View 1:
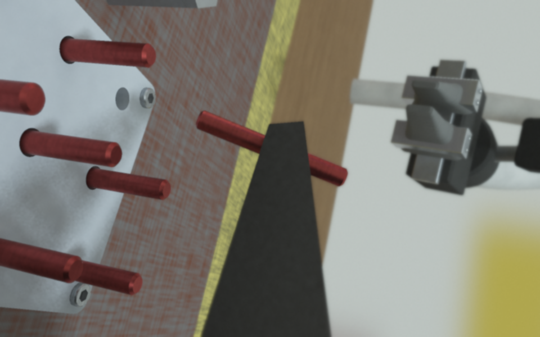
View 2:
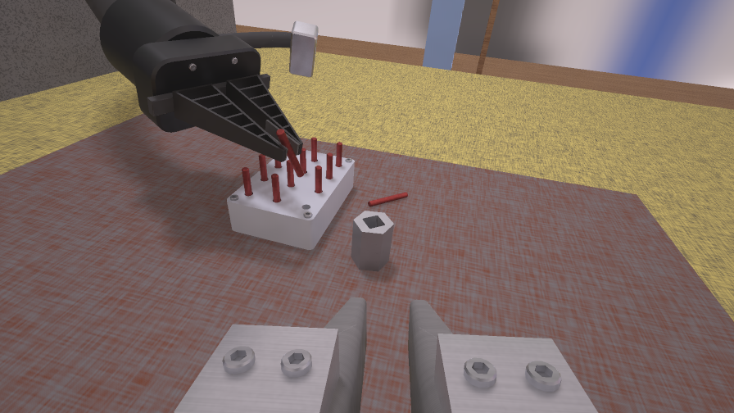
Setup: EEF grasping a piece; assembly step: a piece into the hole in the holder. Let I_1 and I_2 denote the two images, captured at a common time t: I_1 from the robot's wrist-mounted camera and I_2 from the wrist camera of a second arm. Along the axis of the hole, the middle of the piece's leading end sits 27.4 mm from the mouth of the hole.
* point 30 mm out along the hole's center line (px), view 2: (305, 174)
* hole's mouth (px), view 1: (122, 98)
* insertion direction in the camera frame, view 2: [-0.07, 0.82, 0.56]
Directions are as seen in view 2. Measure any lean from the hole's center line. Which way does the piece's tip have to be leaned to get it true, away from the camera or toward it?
Toward
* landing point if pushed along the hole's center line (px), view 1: (115, 109)
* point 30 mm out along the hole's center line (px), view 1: (212, 108)
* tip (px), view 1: (198, 118)
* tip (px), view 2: (300, 175)
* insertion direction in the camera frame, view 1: [-0.95, -0.13, 0.29]
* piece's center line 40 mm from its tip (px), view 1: (330, 172)
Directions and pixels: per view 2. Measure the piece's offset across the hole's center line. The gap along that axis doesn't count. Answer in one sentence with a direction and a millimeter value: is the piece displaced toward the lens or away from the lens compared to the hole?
It is displaced 3.1 mm away from the lens.
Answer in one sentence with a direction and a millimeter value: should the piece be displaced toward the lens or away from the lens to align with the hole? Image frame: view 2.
It should be displaced 3.1 mm toward the lens.
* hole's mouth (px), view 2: (306, 206)
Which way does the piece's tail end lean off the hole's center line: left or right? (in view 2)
left
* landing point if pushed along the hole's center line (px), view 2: (302, 204)
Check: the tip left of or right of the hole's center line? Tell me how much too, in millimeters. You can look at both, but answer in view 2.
left, 3.2 mm
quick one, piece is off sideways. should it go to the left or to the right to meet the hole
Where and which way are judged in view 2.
to the right
